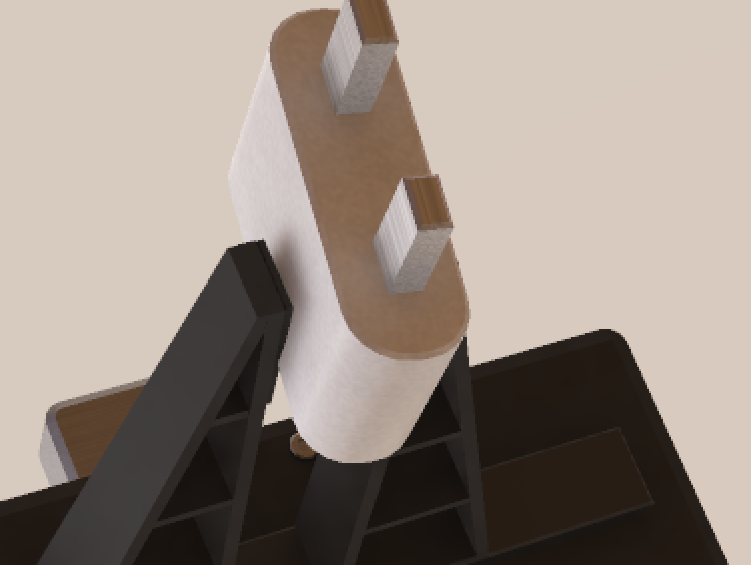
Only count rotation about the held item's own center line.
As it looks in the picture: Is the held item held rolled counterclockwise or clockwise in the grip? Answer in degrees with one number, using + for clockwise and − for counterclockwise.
+7
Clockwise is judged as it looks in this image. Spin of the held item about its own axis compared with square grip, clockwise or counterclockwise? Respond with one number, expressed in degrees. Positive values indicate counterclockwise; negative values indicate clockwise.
-7
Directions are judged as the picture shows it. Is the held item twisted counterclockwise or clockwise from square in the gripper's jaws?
Clockwise
